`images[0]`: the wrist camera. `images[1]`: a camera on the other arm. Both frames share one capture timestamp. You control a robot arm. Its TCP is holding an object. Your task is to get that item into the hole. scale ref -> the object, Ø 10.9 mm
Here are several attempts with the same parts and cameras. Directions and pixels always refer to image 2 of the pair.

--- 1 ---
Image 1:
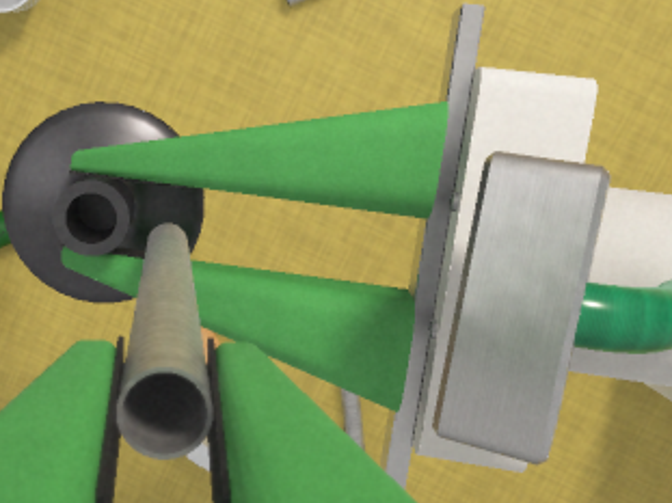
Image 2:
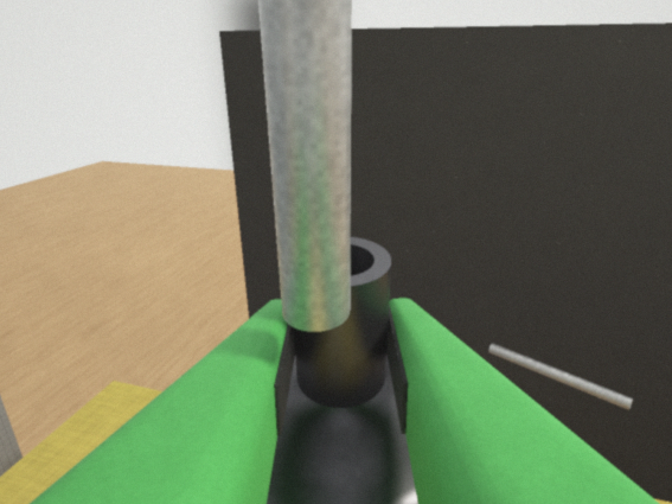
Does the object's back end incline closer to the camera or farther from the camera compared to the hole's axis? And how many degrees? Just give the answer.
0°
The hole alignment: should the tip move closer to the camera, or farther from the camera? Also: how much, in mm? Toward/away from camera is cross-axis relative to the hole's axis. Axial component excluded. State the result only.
Farther, 21 mm
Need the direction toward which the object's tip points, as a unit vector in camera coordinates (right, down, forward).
[-0.01, 0.88, 0.47]

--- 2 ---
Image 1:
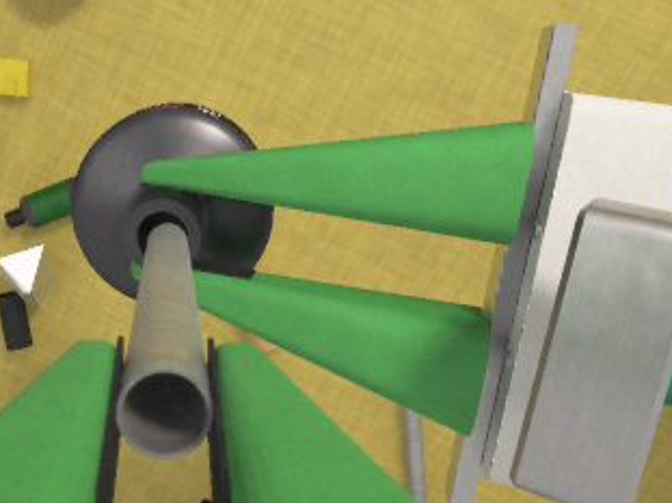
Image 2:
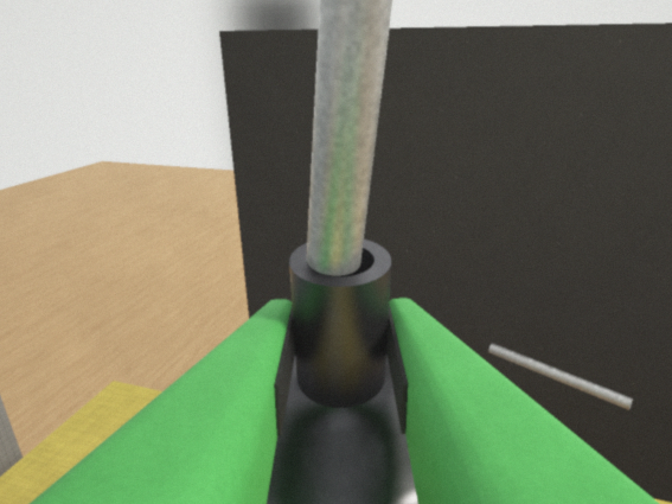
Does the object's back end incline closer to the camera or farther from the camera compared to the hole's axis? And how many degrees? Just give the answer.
Closer, 3°
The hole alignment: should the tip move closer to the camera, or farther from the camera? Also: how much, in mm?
Farther, 2 mm
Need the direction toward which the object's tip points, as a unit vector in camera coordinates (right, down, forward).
[-0.09, 0.85, 0.51]

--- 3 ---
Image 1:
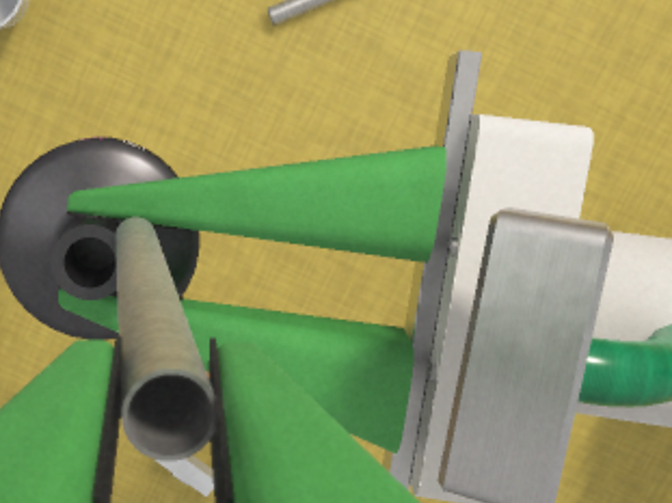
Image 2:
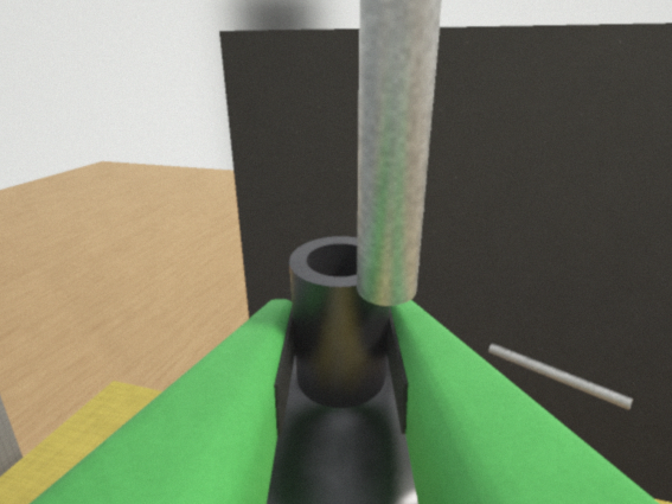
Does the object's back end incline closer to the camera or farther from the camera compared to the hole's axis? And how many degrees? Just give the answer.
Closer, 2°
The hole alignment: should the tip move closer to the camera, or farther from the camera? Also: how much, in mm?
Farther, 11 mm
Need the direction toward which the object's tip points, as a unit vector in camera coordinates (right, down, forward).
[0.00, 0.86, 0.50]

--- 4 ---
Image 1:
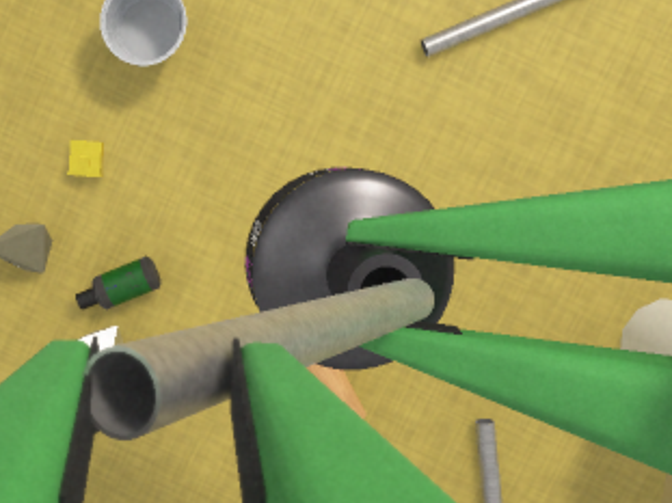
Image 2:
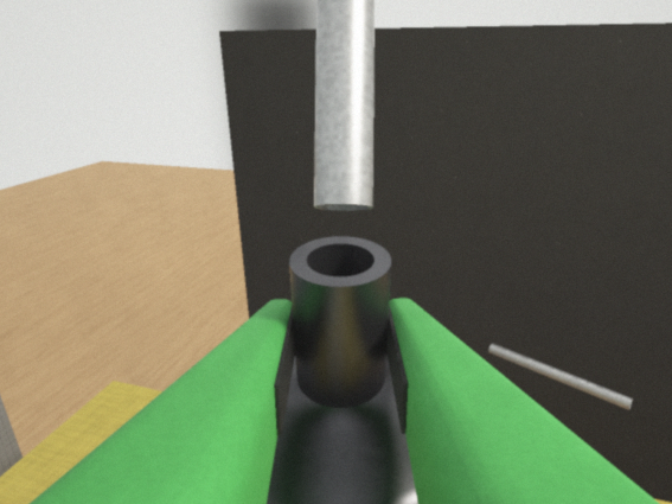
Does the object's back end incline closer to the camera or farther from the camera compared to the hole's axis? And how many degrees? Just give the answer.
Farther, 30°
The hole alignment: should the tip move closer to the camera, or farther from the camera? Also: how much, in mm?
Farther, 4 mm
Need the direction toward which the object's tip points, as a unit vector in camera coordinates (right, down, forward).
[-0.01, 1.00, -0.04]

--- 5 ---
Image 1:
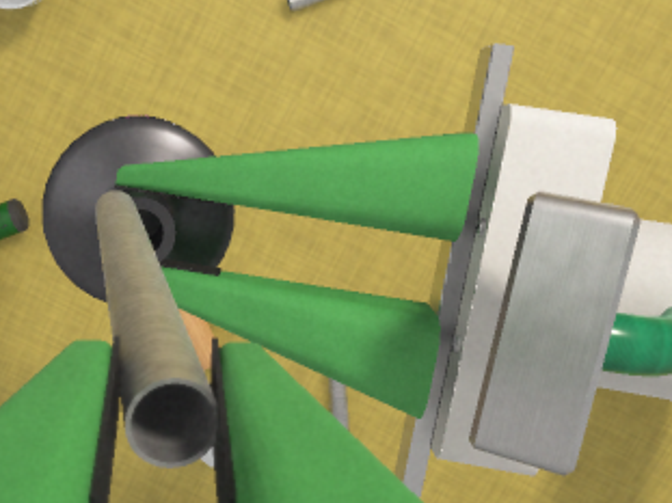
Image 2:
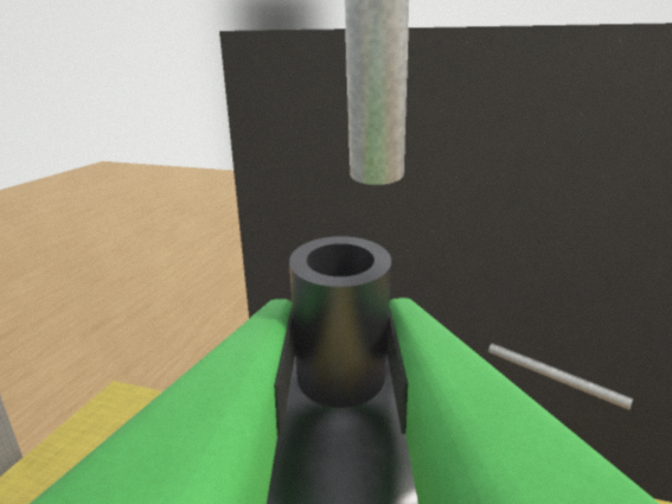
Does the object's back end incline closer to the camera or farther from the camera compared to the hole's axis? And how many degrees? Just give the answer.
Closer, 4°
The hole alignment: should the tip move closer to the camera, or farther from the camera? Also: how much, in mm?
Closer, 8 mm
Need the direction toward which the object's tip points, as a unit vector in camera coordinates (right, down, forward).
[0.03, 0.85, 0.53]
